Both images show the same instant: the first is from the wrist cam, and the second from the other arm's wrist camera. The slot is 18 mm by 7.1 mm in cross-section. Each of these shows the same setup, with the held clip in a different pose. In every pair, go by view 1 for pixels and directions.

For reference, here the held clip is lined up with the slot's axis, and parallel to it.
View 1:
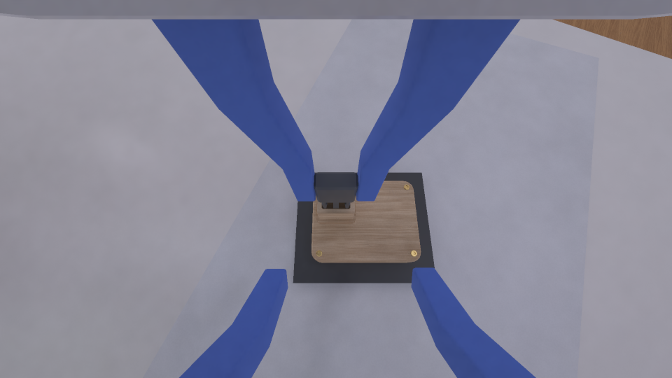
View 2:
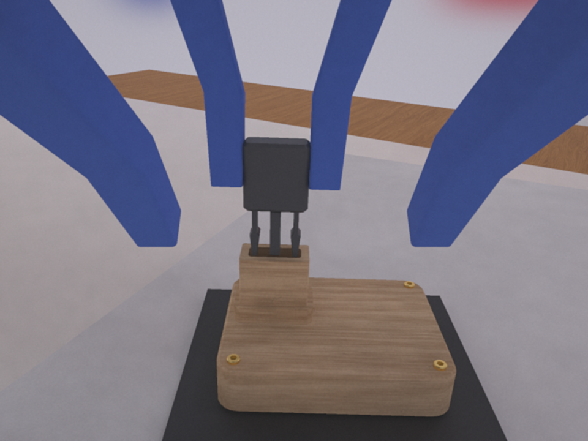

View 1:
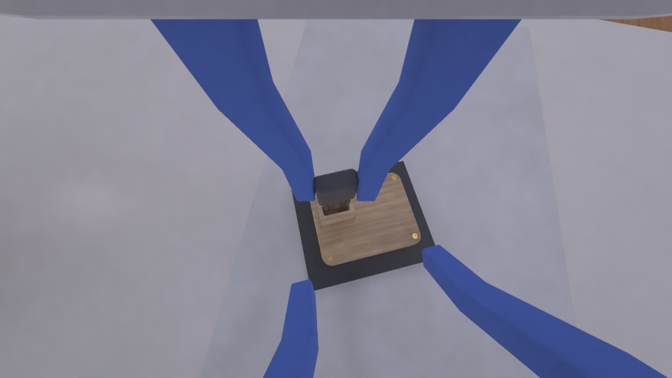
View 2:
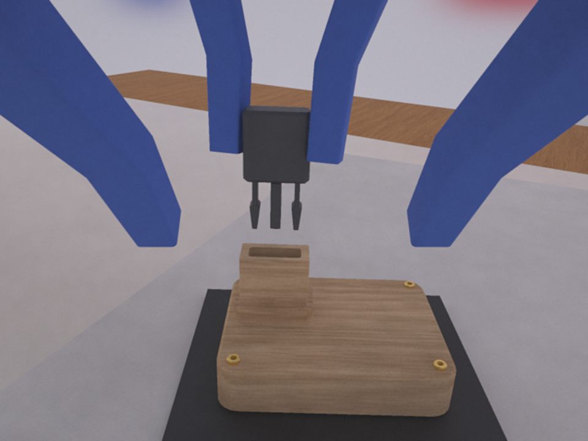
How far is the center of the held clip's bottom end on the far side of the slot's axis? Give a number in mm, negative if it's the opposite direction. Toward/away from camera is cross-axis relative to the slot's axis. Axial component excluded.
0.2

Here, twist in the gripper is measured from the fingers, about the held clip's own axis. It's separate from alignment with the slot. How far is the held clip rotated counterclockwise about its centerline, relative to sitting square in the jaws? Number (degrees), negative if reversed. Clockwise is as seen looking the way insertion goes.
14

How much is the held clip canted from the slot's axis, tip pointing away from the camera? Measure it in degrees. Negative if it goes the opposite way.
0
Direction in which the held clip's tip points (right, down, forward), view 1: [0.00, 0.34, 0.94]
